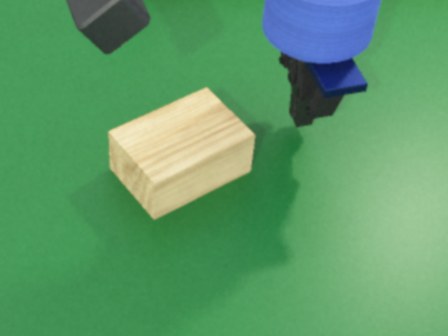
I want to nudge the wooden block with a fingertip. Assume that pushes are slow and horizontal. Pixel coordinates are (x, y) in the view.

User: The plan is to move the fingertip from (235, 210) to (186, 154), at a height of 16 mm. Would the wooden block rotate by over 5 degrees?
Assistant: No.
